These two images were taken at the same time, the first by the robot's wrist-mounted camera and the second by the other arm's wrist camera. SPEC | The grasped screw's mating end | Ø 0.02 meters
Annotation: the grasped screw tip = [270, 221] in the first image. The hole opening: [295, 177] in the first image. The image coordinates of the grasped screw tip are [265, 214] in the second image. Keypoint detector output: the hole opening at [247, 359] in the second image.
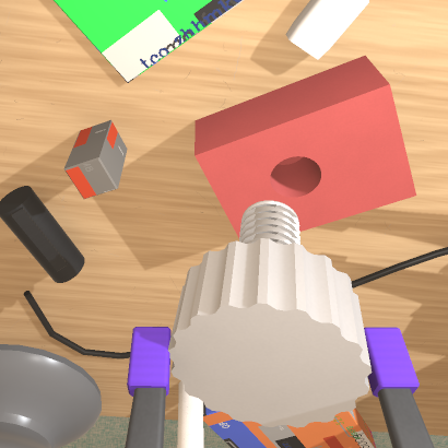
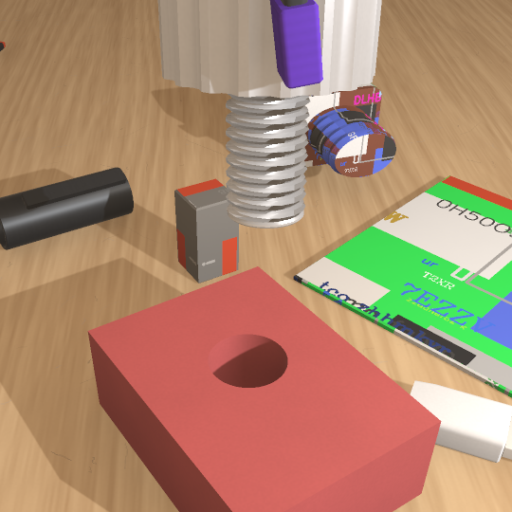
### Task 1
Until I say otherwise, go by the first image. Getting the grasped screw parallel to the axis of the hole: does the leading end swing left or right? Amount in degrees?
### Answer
Left, 8 degrees
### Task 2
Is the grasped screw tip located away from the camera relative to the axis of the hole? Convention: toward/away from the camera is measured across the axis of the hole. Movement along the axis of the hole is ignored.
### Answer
No
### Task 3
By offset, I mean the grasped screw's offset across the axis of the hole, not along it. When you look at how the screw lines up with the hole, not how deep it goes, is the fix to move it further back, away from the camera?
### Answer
Yes
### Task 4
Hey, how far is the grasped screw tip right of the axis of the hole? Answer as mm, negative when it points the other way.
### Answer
-13.2
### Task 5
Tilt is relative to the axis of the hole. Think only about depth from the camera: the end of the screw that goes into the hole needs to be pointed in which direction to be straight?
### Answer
Toward the camera
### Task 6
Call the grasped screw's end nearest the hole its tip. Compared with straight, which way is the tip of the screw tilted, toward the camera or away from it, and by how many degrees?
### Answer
Away from the camera, 4°
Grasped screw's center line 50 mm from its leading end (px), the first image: [266, 356]
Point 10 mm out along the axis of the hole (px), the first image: [300, 192]
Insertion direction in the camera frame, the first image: [0.00, -0.52, 0.85]
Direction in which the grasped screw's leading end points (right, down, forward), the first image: [0.16, -0.50, 0.85]
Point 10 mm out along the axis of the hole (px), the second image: [248, 330]
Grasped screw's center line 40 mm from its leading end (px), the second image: [268, 44]
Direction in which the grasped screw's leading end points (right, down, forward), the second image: [-0.01, 0.85, 0.52]
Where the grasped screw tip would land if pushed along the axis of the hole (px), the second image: [261, 319]
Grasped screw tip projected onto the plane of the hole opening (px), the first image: [258, 164]
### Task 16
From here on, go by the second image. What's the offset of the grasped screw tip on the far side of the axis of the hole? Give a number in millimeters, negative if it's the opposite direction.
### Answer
16.9
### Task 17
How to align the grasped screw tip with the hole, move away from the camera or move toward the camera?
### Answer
Toward
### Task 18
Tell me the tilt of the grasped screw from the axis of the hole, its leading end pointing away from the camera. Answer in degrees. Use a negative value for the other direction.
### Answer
-9
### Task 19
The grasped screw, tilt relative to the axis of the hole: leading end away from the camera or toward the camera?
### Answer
Toward
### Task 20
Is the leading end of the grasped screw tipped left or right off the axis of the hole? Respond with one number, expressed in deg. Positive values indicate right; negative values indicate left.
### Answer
1
